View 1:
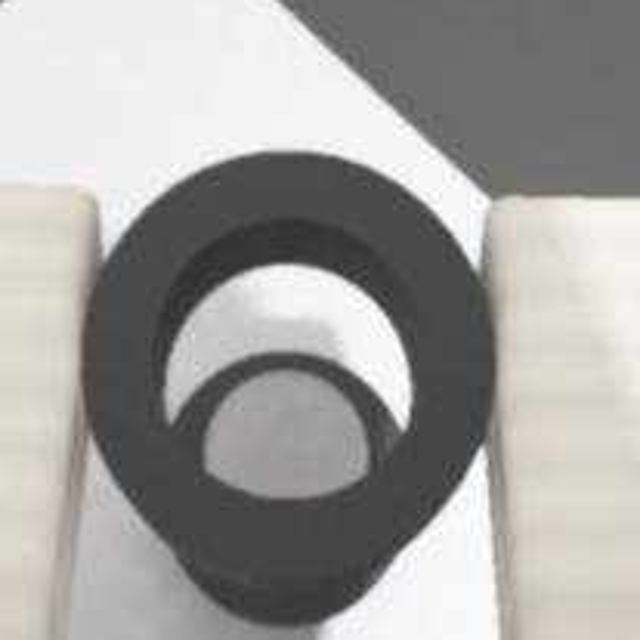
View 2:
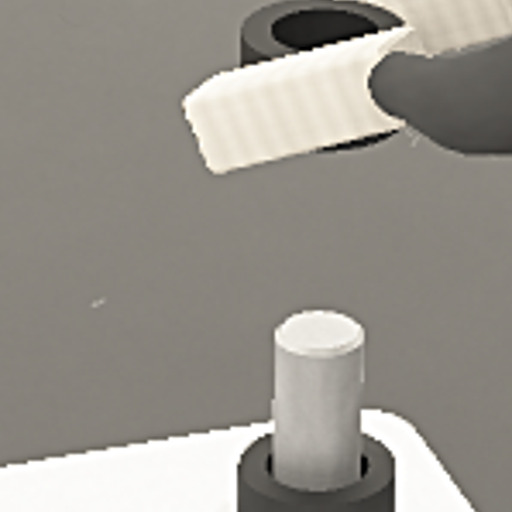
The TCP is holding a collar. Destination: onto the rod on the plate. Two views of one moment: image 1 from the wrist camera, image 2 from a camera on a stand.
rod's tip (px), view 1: (286, 453)
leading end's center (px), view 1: (287, 389)
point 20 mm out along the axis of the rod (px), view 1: (287, 408)
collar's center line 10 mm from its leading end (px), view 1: (288, 354)
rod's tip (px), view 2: (319, 329)
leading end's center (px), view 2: (323, 116)
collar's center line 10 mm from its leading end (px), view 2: (324, 32)
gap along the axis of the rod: 2.6 cm
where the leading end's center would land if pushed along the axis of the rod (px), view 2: (319, 329)
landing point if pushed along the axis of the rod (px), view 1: (286, 453)
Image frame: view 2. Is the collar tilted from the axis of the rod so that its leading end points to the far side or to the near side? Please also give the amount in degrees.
0°
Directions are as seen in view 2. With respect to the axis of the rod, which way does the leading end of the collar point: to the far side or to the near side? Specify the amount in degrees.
0°
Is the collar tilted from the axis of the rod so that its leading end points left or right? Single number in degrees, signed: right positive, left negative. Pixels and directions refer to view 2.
0
